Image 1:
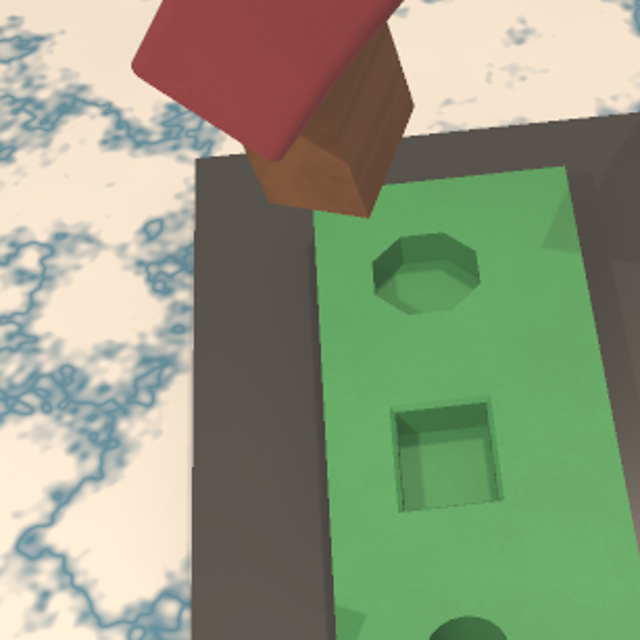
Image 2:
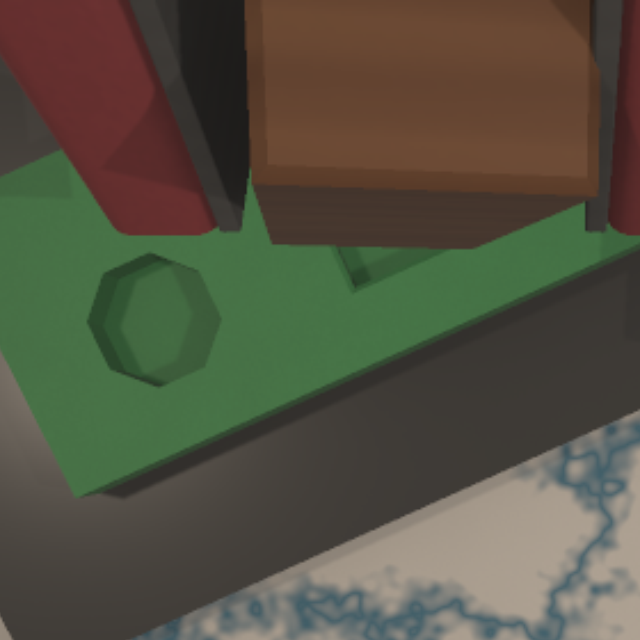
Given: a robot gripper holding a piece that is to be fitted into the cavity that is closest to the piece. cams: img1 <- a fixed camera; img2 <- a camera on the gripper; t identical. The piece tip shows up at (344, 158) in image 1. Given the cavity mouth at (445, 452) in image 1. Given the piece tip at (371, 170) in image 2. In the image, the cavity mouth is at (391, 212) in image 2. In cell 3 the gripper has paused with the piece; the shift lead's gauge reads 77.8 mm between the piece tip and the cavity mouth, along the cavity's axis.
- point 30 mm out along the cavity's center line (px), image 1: (434, 349)
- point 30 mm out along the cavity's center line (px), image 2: (373, 176)
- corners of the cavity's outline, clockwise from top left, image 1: (394, 409), (486, 399), (498, 497), (403, 508)
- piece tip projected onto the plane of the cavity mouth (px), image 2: (420, 265)
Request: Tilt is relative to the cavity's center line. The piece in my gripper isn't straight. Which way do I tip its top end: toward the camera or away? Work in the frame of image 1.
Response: Away from the camera.
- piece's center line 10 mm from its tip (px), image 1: (327, 115)
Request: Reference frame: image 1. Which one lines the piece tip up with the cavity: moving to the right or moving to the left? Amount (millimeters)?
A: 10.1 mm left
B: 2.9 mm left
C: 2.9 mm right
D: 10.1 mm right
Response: D
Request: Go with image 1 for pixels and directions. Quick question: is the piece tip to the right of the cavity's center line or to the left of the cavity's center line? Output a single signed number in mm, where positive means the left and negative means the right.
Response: 10.1
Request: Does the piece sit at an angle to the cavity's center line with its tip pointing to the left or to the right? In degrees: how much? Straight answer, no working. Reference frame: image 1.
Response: 8° right
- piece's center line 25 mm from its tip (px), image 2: (390, 131)
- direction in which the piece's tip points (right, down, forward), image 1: [0.16, 0.52, 0.84]
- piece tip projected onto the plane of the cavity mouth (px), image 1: (391, 461)
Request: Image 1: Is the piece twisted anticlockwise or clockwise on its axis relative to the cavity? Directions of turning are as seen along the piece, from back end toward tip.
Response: clockwise
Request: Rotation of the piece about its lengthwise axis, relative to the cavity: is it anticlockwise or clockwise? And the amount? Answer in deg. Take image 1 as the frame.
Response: 24° clockwise
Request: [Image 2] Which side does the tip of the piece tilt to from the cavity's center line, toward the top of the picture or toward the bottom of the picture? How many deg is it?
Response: 4° up
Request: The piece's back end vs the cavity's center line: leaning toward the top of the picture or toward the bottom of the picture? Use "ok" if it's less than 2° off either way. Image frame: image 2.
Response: down
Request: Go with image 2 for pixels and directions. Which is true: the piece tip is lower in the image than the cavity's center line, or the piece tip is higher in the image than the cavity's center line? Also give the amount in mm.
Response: 8.9 mm lower
